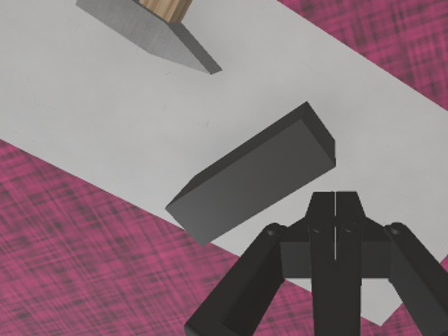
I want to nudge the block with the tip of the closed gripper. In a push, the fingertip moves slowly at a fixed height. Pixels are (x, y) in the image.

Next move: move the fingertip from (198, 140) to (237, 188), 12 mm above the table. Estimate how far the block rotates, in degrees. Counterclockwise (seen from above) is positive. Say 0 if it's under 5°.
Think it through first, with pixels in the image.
In the image, it goes mostly down.
The center of mass is at (255, 172). Projected to the push's height, it's at (260, 164).
The push's line passes left of the center of mass.
Pushing down, left of the center of mass, turns it counterclockwise.
Answer: 38
